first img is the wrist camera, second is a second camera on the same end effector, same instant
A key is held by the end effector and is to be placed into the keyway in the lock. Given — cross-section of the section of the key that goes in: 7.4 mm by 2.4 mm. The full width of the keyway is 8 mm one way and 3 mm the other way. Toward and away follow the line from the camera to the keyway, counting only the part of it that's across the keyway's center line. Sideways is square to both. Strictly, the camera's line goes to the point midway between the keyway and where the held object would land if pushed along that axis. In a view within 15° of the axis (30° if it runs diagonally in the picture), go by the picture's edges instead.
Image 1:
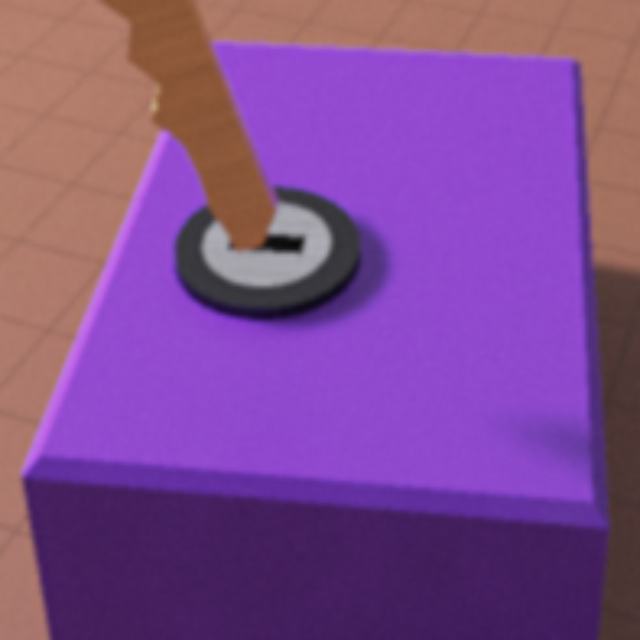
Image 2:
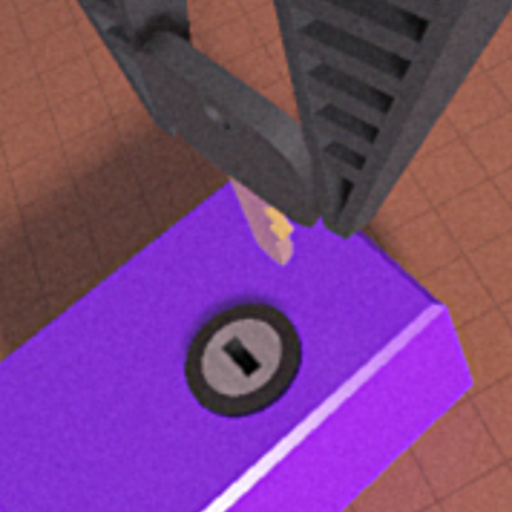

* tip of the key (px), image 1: [249, 241]
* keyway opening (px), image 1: [266, 243]
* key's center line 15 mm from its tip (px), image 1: [192, 108]
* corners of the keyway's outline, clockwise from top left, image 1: [232, 231], [306, 236], [302, 254], [226, 249]
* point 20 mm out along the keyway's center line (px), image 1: [258, 81]
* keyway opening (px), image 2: [241, 356]
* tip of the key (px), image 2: [282, 256]
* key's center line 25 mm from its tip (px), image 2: [260, 196]
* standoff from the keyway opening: 12.1 mm
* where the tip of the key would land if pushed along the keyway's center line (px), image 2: [304, 293]
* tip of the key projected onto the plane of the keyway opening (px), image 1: [256, 342]
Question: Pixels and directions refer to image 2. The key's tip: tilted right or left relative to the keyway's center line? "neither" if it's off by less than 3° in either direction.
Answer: neither
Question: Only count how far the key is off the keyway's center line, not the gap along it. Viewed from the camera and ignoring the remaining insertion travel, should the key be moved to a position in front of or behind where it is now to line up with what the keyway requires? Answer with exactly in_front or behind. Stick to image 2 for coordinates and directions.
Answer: in_front
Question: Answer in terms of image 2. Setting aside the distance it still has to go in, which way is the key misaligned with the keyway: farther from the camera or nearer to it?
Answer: Farther
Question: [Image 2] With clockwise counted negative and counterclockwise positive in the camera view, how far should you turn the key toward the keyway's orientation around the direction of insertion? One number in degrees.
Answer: -10°
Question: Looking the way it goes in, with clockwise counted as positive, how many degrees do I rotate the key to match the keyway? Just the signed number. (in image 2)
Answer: +10
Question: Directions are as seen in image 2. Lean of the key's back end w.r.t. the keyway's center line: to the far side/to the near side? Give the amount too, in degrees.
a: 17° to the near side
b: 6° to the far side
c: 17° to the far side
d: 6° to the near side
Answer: a
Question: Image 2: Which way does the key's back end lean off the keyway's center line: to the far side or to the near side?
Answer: near side
